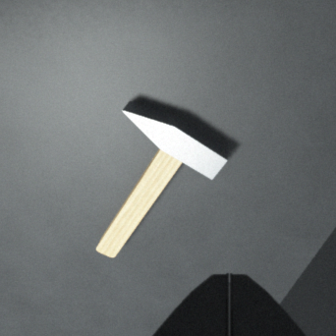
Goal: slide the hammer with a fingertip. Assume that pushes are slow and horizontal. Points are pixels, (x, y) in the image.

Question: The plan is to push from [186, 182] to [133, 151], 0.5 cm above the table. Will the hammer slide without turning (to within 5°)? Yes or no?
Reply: No

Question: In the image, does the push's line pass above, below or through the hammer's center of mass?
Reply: Below it

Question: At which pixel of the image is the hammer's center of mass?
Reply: [179, 148]

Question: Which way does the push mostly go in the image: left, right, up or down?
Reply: left
